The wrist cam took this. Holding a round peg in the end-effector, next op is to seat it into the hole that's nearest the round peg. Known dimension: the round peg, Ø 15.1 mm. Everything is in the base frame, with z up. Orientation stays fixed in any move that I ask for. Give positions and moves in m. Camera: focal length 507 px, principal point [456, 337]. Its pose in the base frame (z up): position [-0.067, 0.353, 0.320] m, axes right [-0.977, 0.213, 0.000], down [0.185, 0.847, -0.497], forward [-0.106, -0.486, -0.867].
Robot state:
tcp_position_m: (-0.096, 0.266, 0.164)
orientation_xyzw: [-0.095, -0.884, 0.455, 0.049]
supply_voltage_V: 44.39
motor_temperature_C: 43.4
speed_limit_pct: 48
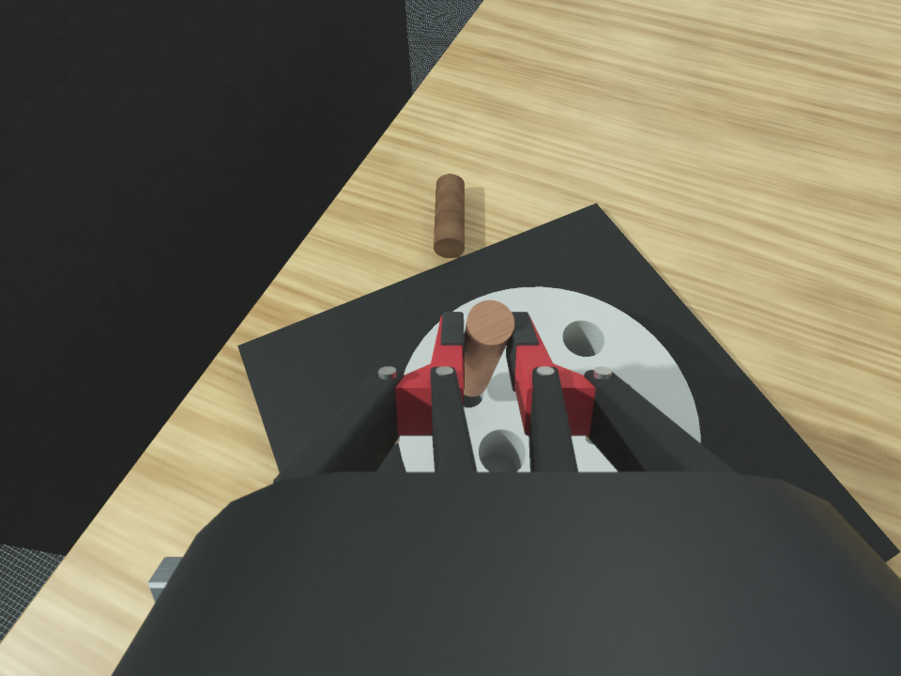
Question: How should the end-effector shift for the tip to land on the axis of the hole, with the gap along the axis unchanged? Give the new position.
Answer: (-0.095, 0.265, 0.164)
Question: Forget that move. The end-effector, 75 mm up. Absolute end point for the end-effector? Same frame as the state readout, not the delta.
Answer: (-0.096, 0.266, 0.239)
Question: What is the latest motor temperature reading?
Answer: 43.4 C
